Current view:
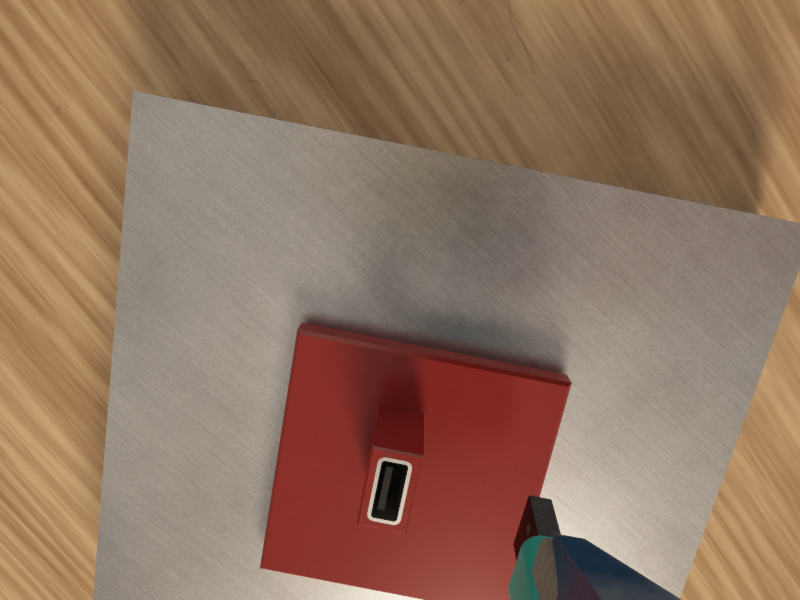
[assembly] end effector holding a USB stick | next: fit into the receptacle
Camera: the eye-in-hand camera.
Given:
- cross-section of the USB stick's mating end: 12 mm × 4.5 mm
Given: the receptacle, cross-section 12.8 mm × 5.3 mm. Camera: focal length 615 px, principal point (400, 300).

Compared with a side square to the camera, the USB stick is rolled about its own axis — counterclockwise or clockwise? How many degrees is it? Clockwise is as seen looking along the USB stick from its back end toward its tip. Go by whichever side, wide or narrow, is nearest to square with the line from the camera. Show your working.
Across its tip, its midline runs from (520, 519) to (543, 523)
Square to the camera, that would run from (520, 523) to (543, 519)
So it's rolled about 24° clockwise
Final answer: 24° clockwise

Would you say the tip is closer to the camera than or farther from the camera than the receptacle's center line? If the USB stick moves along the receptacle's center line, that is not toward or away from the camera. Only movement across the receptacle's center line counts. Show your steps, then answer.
Tip at (532, 521), receptacle at (389, 491)
Gap along the axis ≈ 2.9 mm
Pushed straight in, it lands at (529, 513)
Its miss has a component of 31.8 px farther from the camera
Scale that way ≈ 4.53 px/mm
Offset = 31.8 / 4.53 = 7.0 mm
Final answer: farther

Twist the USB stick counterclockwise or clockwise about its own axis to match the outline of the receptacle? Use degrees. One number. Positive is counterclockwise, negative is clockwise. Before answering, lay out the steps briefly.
Across its tip, its midline runs from (520, 519) to (543, 523)
Matched to the receptacle, that would run from (520, 519) to (543, 523)
So it's rolled about 0°
Final answer: 0

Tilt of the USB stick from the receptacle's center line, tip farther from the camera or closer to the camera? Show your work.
If it were straight, the USB stick would be seen about 35° from end-on
It's seen about 41° from end-on
Its back end leans 41 - 35 = 6° farther from the camera, so its tip points closer to the camera
Final answer: closer

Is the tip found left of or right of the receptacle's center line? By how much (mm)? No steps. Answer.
27.0 mm right

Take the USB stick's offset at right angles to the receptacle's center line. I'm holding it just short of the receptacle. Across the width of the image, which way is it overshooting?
To the right.

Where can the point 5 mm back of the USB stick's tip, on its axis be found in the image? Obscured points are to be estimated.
(536, 540)

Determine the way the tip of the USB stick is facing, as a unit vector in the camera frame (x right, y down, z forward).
[0.06, -0.35, 0.94]

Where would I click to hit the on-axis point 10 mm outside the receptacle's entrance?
(386, 521)

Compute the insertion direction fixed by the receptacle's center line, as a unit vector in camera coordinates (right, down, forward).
[0.04, -0.24, 0.97]

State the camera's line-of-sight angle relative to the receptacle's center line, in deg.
32

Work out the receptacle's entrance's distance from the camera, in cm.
12.7 cm

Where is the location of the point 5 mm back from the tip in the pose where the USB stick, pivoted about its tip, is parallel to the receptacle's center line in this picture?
(536, 537)

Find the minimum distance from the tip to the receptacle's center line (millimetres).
27.9
